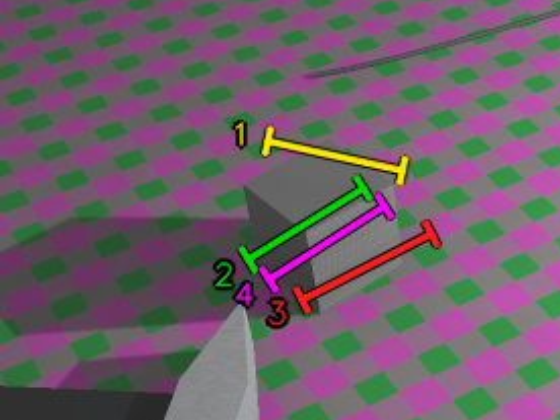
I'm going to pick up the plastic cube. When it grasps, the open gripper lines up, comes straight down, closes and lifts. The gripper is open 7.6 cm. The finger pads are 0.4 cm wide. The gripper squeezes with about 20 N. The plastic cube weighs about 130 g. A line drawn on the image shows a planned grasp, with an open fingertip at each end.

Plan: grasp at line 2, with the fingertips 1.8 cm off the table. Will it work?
Yes
